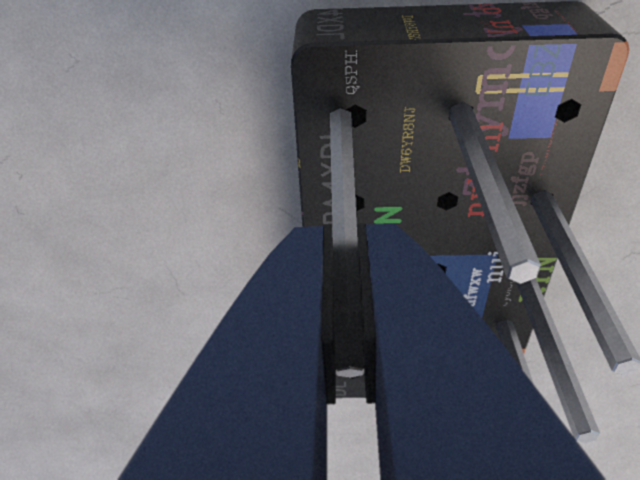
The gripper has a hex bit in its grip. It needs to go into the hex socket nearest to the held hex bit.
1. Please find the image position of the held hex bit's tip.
(340, 116)
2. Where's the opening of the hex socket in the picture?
(355, 116)
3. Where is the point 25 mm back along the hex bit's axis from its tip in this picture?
(343, 205)
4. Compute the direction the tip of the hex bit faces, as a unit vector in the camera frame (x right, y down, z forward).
[-0.01, -0.86, 0.51]
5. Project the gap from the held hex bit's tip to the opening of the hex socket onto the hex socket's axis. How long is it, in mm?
3.0 mm
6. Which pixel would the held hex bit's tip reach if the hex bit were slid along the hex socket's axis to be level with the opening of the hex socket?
(340, 110)
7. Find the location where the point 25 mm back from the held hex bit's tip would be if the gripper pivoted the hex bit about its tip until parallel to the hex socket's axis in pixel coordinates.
(342, 177)
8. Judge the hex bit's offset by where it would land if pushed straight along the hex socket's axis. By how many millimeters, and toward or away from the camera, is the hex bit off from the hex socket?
1.9 mm toward the camera.
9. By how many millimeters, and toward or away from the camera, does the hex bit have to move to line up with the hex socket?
1.9 mm away from the camera.
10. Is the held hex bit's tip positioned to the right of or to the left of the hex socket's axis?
Left
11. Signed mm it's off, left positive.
3.4 mm
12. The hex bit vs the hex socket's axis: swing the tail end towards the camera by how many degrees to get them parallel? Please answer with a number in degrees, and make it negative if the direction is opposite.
18.4
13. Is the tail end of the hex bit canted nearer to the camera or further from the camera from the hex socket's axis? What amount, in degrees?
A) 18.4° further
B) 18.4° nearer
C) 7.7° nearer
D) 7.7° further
A
